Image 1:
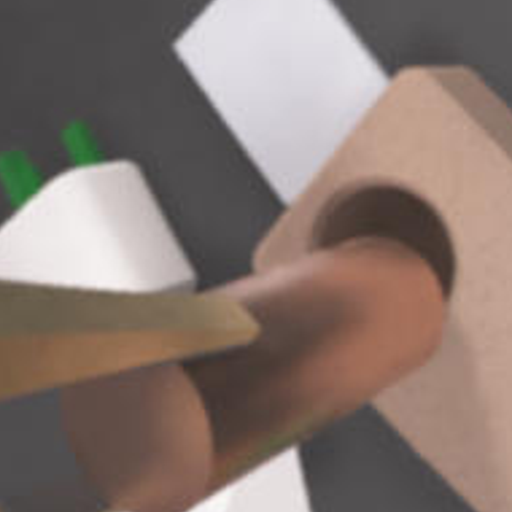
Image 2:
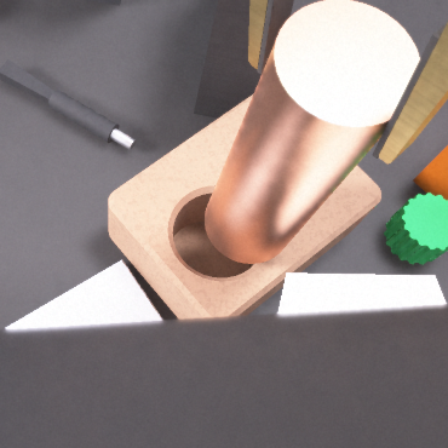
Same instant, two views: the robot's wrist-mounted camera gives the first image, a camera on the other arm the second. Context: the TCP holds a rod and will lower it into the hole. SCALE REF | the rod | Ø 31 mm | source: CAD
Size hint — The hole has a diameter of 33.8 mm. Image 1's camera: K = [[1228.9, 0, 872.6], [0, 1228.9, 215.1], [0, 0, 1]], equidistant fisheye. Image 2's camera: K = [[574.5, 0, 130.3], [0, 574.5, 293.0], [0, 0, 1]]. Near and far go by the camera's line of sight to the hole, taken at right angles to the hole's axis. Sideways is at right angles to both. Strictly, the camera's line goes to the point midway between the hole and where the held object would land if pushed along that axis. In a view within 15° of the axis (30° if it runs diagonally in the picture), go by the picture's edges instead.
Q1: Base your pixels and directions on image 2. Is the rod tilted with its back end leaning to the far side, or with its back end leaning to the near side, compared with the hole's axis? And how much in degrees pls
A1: 2° to the near side
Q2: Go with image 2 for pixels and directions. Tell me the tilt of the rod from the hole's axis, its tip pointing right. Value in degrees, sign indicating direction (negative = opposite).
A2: -2
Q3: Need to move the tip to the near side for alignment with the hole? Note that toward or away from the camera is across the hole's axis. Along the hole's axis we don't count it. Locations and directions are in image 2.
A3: Yes
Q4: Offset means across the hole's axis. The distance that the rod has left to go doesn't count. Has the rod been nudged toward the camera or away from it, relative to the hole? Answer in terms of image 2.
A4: Away from it
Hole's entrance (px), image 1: (381, 262)
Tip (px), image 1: (380, 308)
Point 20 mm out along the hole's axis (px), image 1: (340, 278)
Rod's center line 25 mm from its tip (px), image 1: (322, 335)
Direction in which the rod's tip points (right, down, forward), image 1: [0.09, -0.15, 0.99]
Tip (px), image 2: (248, 222)
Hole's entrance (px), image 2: (219, 232)
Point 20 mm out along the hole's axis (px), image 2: (230, 207)
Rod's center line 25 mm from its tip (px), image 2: (267, 190)
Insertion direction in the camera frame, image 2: [-0.03, 0.31, 0.95]
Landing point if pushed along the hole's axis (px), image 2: (244, 229)
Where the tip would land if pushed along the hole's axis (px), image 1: (392, 302)
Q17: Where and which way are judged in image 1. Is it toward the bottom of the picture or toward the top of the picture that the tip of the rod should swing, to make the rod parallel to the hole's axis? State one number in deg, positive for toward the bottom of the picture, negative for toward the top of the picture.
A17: 0
